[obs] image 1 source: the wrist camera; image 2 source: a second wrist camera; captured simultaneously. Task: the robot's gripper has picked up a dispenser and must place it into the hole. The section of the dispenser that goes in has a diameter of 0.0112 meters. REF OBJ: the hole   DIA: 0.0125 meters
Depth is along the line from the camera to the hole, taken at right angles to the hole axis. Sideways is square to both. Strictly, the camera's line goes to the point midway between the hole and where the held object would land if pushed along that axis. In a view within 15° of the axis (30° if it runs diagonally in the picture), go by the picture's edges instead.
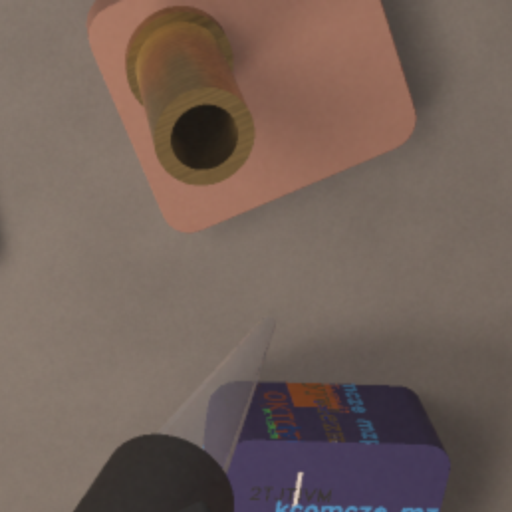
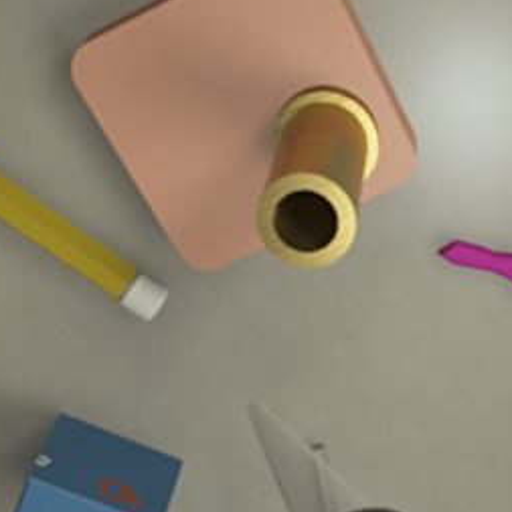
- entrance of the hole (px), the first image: (204, 137)
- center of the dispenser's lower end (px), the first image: (268, 323)
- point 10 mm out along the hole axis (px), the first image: (210, 156)
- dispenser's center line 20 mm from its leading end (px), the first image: (228, 391)
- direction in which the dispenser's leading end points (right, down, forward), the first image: [0.40, -0.52, 0.76]
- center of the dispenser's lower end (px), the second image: (254, 407)
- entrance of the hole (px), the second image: (305, 221)
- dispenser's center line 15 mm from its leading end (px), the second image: (286, 454)
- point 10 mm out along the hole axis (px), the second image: (300, 241)
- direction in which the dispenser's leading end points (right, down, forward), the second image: [-0.40, -0.48, 0.78]
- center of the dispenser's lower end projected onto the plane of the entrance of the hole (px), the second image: (303, 216)
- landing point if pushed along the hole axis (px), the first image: (205, 142)

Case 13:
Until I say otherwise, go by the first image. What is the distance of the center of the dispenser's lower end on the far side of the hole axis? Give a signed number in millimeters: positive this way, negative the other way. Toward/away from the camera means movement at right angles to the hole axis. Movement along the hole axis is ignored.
1.0

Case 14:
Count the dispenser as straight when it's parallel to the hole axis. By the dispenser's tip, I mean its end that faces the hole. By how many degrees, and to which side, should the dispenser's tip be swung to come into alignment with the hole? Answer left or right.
22 degrees, left

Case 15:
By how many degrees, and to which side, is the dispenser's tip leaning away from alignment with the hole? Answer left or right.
22 degrees, right
